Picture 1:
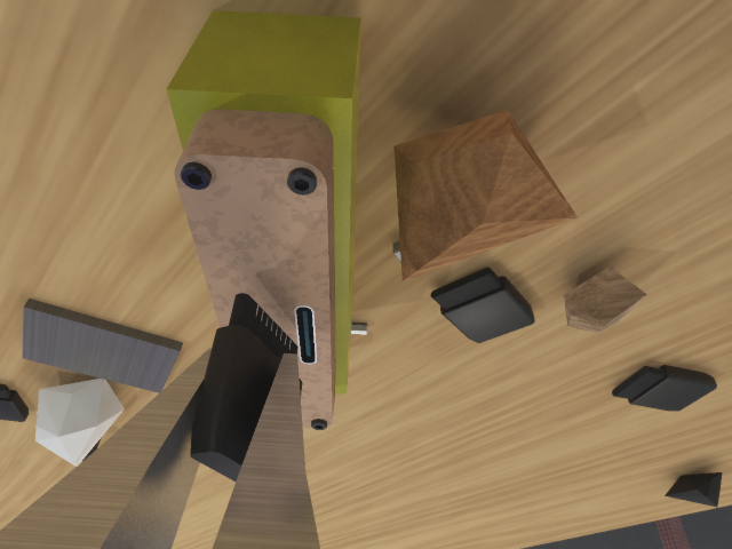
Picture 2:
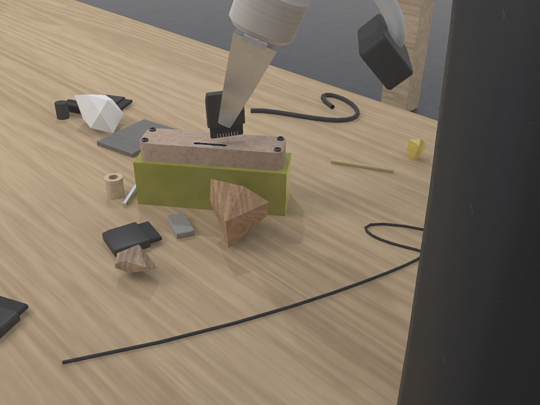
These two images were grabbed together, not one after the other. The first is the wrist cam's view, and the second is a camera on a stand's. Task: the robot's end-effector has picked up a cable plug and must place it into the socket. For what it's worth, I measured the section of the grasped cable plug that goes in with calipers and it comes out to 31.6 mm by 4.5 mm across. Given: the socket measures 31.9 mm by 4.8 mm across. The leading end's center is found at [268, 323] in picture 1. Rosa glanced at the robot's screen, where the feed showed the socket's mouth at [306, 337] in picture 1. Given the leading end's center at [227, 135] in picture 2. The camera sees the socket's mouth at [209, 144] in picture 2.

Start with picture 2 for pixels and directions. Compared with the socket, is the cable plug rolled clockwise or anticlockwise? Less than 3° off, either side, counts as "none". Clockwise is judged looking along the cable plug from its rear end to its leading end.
Anticlockwise
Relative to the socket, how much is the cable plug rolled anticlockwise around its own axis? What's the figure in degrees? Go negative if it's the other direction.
24
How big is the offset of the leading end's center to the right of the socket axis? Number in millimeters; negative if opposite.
16
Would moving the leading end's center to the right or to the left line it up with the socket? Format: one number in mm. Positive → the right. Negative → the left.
-16
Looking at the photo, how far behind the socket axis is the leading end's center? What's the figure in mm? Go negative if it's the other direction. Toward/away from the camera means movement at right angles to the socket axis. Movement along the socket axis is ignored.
6
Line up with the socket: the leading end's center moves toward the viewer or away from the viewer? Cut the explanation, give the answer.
Toward
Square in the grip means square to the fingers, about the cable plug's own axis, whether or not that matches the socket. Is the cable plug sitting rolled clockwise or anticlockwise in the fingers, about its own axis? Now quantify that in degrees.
24° anticlockwise
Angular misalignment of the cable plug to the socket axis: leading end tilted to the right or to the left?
Right
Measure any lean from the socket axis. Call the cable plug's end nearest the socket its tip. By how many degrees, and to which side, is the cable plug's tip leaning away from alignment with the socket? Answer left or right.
2 degrees, right
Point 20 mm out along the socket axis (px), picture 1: [298, 393]
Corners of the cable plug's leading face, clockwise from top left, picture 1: [233, 295], [247, 291], [299, 347], [287, 349]
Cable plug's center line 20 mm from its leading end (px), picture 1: [257, 386]
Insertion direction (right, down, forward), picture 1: [0.04, -0.74, 0.67]
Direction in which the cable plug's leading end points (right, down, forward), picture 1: [0.03, -0.76, 0.64]
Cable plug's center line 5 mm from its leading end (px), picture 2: [226, 130]
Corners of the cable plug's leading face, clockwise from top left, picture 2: [210, 137], [242, 132], [243, 134], [211, 139]
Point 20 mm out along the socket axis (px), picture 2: [209, 124]
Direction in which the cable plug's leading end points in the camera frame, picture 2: [0.02, 0.85, 0.53]
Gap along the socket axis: 6 mm
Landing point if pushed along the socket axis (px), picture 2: [227, 141]
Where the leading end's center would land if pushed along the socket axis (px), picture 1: [271, 307]
